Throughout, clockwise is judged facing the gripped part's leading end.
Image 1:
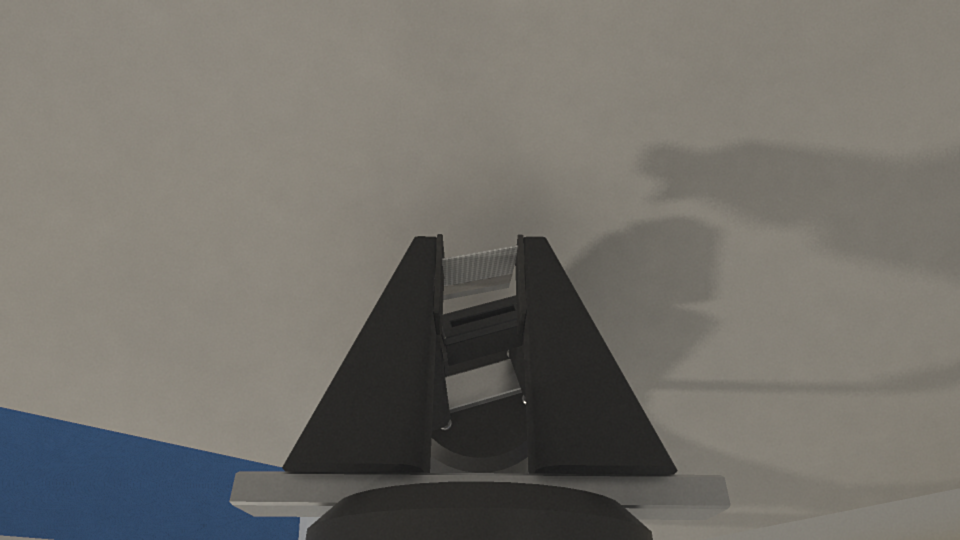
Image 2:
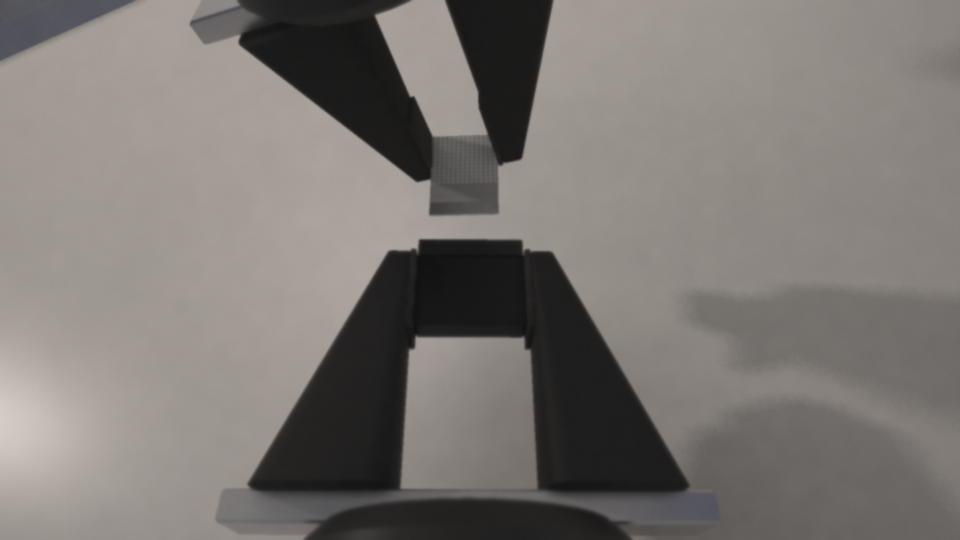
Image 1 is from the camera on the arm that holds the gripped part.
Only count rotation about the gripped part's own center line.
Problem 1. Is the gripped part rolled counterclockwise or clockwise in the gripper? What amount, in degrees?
clockwise, 13°
